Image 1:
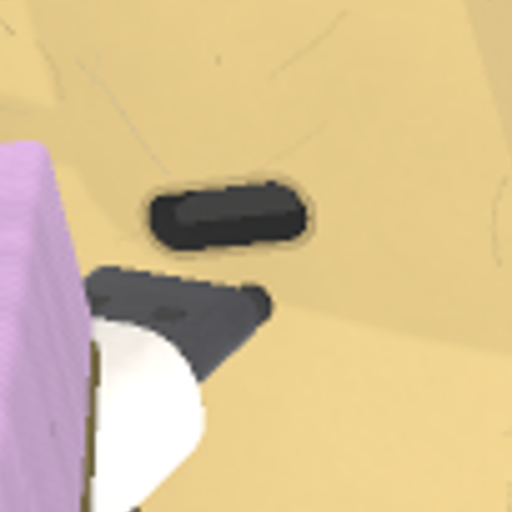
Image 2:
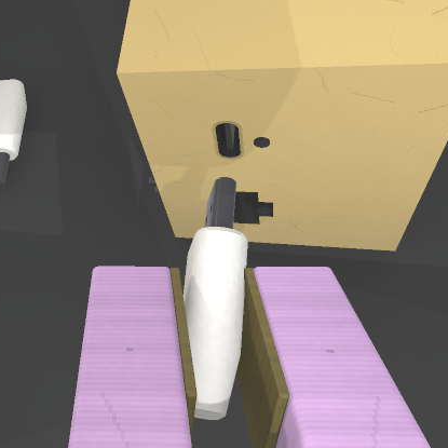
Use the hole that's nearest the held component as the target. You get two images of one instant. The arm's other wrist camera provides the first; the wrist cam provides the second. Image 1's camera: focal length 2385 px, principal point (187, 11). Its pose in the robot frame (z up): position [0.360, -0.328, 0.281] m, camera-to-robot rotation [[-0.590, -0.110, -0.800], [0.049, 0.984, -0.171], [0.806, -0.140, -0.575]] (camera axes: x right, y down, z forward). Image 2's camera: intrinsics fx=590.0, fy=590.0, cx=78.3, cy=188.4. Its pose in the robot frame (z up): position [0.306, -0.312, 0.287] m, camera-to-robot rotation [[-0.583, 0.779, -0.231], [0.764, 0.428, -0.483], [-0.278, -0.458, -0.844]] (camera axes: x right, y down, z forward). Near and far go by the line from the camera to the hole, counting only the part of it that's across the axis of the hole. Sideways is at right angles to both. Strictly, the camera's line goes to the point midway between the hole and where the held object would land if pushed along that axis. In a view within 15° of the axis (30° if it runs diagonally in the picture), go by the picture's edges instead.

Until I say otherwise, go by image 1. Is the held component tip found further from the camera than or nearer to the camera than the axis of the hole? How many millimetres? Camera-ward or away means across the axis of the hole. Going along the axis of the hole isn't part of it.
nearer, 2.5 mm
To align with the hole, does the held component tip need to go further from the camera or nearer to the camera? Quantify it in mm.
further, 2.5 mm
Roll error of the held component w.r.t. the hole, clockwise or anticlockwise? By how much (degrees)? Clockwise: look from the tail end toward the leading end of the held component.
clockwise, 14 deg
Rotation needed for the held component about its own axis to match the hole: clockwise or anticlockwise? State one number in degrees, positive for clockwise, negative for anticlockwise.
-14
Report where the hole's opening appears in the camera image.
(226, 217)
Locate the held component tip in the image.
(174, 299)
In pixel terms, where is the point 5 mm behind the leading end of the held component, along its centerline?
(110, 354)
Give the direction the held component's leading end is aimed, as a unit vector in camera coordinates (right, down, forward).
[0.51, -0.34, 0.79]
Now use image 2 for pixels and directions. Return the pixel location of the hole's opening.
(228, 140)
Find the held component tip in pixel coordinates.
(221, 191)
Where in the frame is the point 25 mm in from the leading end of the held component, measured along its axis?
(202, 404)
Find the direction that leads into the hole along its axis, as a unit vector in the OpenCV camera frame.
[0.18, -0.89, 0.42]
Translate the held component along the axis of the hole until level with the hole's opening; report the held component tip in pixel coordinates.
(227, 129)
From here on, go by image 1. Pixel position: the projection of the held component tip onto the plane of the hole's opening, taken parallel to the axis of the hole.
(277, 211)
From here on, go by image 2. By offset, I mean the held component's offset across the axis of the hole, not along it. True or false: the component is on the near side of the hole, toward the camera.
True
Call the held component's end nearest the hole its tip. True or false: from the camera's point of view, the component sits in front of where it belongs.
True
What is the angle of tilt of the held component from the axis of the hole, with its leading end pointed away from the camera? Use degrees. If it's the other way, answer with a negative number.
0
